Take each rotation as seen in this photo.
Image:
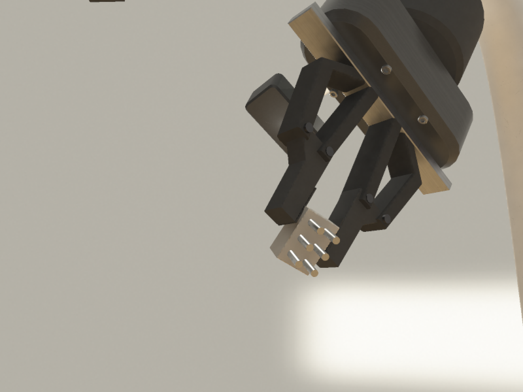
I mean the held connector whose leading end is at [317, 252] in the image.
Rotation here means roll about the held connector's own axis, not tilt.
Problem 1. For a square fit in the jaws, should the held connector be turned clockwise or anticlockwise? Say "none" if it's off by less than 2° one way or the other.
Clockwise

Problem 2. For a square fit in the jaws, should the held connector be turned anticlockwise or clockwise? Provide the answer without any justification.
Clockwise
